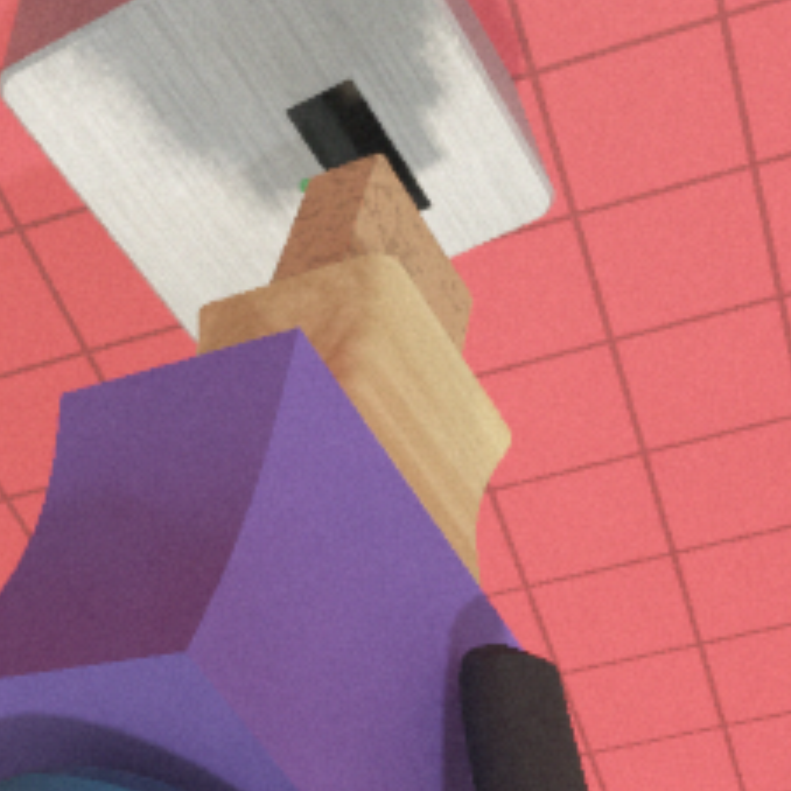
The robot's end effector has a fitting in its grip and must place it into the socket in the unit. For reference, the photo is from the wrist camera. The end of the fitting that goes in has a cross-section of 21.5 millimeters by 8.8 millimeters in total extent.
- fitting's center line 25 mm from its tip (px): (346, 395)
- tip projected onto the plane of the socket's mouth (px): (377, 150)
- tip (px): (393, 234)
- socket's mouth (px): (360, 159)
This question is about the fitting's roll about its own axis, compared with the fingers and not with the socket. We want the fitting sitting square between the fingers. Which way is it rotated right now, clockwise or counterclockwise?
Right now it's rotated counterclockwise, by 32°.
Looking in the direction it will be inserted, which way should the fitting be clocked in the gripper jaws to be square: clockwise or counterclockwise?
Clockwise
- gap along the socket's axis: 0.0165 m
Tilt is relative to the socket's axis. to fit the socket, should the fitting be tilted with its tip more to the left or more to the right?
left
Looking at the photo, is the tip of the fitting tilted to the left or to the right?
To the right.
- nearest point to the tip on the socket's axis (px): (374, 244)
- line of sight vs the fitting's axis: 40°
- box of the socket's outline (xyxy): [283, 77, 433, 236]
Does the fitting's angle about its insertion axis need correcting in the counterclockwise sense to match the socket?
No.
